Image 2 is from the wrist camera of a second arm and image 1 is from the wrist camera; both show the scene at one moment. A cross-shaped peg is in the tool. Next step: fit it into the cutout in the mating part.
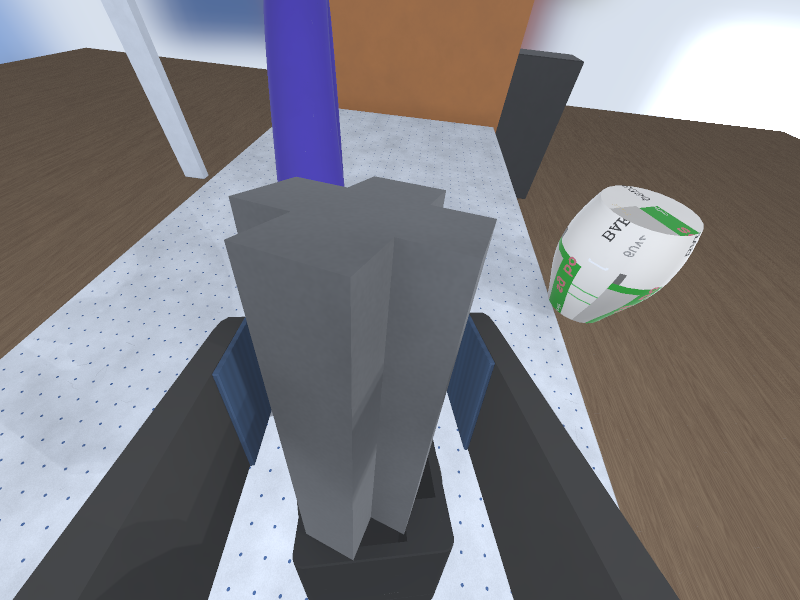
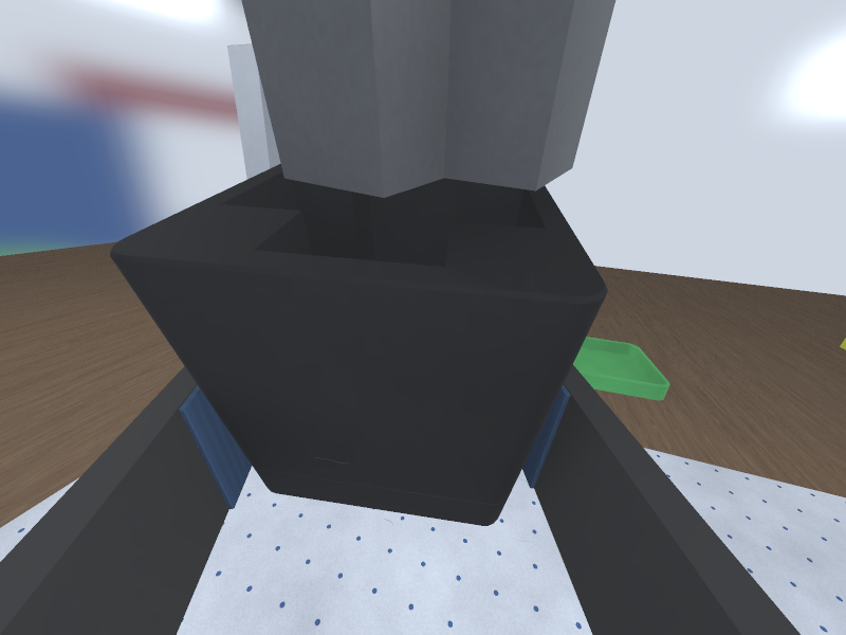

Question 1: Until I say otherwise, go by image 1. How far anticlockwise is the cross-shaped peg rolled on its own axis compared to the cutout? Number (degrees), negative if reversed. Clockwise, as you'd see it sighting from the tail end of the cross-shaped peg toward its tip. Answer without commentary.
-27

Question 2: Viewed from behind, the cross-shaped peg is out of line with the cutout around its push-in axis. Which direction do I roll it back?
Counterclockwise

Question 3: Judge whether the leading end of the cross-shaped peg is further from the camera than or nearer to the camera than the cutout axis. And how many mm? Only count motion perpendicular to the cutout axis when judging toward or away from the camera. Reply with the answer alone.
Nearer, 4 mm

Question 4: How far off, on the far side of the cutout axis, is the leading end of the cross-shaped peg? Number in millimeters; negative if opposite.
-4

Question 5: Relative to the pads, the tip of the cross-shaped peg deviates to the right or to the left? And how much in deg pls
Left, 2°

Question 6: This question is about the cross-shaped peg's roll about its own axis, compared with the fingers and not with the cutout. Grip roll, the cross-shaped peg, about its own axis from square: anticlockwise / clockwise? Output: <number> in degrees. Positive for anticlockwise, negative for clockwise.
-27

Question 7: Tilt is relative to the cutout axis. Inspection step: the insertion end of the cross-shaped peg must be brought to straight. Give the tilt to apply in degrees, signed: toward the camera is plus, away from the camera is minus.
3°

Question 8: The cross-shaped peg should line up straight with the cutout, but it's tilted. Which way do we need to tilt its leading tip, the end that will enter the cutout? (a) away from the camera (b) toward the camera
b

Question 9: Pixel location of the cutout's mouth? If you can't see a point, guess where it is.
x=373, y=473

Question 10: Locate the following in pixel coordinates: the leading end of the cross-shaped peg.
x=360, y=481

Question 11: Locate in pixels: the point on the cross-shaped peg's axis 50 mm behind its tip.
x=362, y=382

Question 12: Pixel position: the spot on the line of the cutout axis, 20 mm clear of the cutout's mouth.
x=374, y=439

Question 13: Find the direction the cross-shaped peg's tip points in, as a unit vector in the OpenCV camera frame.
[-0.09, 0.81, 0.58]

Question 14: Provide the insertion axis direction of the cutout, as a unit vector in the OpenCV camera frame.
[-0.05, 0.84, 0.54]

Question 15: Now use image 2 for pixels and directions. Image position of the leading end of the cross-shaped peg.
x=427, y=162

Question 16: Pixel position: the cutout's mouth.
x=391, y=192

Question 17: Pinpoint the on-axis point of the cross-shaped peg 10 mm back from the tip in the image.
x=427, y=74

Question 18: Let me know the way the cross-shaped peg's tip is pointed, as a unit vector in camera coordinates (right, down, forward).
[0.00, 0.81, 0.58]

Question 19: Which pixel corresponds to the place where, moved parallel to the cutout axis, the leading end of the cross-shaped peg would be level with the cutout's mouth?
x=426, y=187

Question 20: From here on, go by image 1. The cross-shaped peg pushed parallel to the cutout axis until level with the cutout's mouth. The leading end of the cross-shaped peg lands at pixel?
x=360, y=486
